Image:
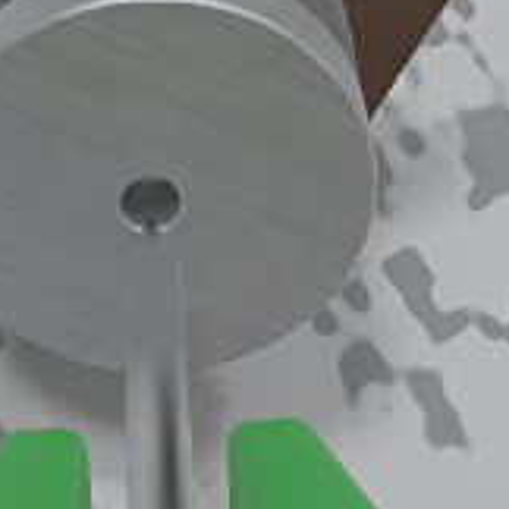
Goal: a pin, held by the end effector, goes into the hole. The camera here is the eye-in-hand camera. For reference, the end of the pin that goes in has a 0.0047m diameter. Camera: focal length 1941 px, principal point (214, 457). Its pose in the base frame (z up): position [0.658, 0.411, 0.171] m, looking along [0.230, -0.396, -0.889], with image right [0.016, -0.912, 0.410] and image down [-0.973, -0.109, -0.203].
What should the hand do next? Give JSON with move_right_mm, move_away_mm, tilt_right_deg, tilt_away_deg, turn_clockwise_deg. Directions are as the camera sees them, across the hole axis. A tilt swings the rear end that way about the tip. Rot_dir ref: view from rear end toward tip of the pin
{"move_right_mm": 0.0, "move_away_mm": 0.0, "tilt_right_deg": 0, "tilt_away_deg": 0, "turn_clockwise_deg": 0}
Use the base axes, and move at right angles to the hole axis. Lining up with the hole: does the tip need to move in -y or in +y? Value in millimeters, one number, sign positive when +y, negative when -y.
0.0
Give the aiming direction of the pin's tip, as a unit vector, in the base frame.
[0.80, -0.19, -0.56]
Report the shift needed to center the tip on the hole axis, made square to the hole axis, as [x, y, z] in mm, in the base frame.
[0.0, 0.0, 0.0]
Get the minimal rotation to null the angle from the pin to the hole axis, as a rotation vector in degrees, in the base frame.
[0, 0, 0]
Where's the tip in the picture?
(151, 222)
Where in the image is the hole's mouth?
(150, 205)
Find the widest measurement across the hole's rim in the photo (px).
60
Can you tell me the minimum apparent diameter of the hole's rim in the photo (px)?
50
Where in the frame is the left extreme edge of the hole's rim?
(121, 206)
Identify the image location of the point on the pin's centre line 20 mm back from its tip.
(156, 372)
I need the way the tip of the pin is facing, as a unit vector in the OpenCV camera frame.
[-0.04, -0.65, 0.76]
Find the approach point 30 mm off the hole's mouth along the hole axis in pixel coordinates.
(158, 435)
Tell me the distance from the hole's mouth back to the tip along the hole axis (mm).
2.6
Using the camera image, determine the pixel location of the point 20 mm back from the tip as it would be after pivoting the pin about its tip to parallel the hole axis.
(156, 372)
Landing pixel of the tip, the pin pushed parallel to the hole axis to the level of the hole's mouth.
(150, 205)
